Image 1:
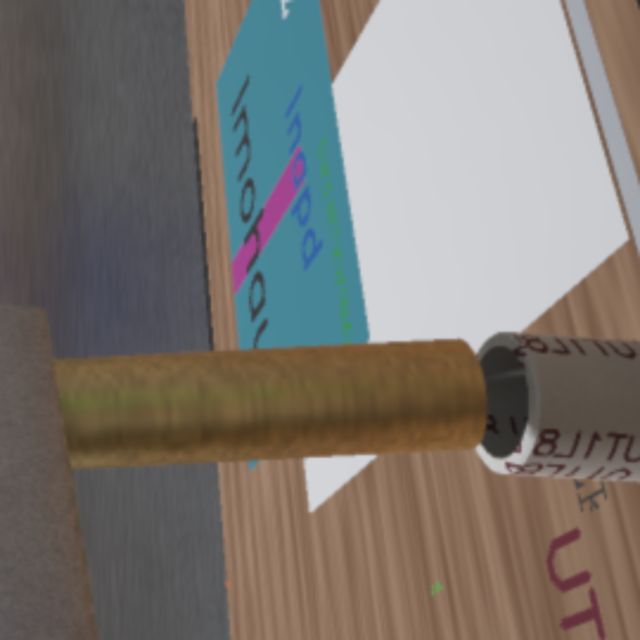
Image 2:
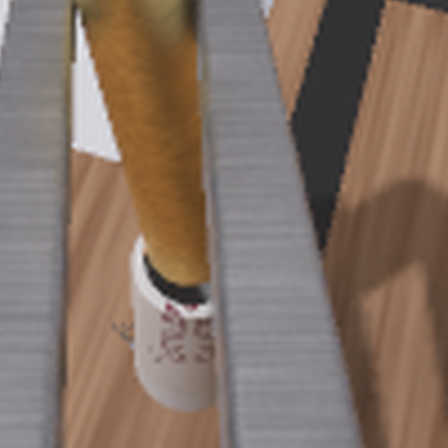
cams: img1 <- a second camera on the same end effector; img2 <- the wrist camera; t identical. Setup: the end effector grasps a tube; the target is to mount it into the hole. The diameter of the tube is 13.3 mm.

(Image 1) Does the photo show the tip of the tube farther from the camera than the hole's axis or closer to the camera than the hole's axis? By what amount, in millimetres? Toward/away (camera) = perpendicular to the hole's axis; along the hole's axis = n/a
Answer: Farther, 0.4 mm
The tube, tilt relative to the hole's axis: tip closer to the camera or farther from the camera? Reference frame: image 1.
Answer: Closer
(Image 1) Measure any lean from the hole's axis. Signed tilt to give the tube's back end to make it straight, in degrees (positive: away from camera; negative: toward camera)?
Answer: -5°
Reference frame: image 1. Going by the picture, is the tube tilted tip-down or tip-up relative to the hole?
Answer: tip-up
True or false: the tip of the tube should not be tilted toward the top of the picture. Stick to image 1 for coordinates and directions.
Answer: True
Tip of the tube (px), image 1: [463, 393]
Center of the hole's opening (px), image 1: [498, 401]
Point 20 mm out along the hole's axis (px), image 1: [334, 391]
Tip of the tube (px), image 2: [191, 240]
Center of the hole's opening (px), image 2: [190, 260]
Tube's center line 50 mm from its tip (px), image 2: [141, 26]
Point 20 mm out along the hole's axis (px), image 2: [192, 183]
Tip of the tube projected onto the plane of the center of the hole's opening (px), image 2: [191, 255]
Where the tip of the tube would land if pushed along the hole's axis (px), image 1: [496, 395]
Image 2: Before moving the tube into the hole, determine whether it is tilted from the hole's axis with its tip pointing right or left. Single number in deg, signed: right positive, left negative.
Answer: +8
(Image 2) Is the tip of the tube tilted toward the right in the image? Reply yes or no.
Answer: yes
